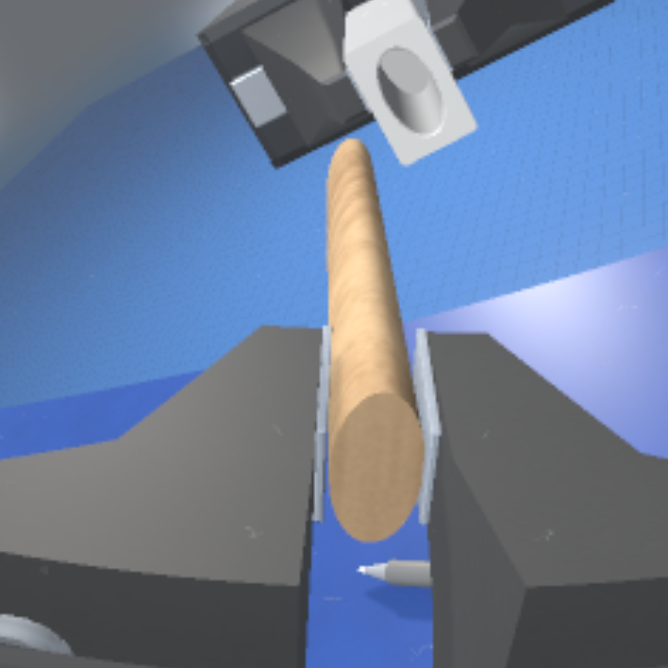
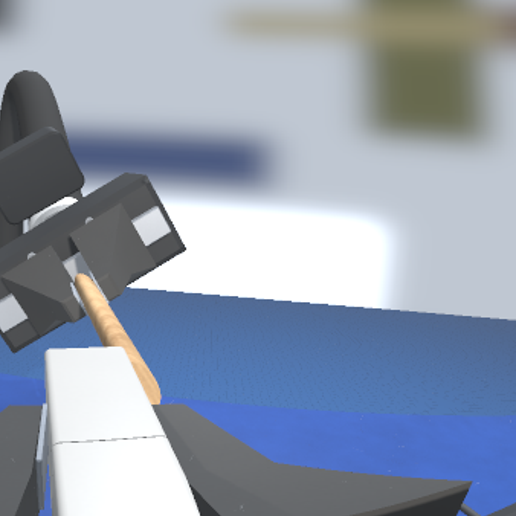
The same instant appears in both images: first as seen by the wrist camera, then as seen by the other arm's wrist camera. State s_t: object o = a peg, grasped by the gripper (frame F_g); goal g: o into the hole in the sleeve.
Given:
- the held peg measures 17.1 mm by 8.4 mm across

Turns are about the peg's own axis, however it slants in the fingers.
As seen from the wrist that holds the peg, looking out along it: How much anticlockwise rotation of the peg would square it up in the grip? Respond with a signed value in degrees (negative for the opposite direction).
1

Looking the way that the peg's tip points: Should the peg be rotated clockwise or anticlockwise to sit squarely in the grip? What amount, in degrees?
Anticlockwise, 1°
